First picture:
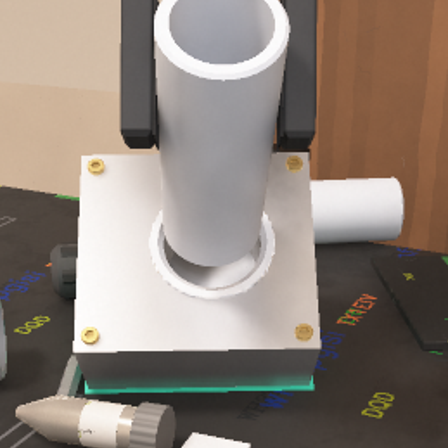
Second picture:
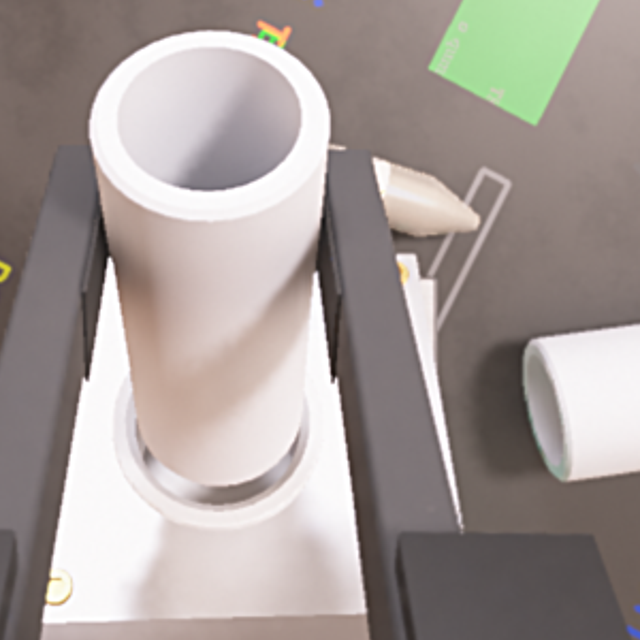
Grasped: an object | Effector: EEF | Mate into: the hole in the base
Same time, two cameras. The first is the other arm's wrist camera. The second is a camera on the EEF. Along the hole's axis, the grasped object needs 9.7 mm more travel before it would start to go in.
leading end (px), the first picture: (211, 223)
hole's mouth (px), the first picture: (212, 240)
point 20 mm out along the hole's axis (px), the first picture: (212, 211)
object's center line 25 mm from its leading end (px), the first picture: (214, 180)
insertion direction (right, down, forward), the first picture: [0.00, 0.35, 0.94]
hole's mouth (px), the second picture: (218, 417)
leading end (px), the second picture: (219, 400)
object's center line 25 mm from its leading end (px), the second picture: (217, 340)
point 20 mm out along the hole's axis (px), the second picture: (219, 369)
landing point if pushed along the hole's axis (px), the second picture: (218, 423)
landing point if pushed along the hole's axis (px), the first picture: (212, 237)

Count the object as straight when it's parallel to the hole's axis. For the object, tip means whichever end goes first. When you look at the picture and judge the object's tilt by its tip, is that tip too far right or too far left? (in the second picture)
The tip is too far right.

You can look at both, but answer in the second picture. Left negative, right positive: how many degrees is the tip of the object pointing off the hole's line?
2°

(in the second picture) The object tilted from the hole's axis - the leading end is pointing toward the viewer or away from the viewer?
away

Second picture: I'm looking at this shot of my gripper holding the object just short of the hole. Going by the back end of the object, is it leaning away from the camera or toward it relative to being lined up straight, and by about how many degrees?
Toward the camera, 2°

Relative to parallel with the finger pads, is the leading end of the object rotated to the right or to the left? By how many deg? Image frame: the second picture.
2 deg right

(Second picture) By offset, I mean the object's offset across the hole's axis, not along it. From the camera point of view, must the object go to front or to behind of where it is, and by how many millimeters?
To behind, 1.3 mm

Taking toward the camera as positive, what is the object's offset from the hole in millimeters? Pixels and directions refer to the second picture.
1.3 mm
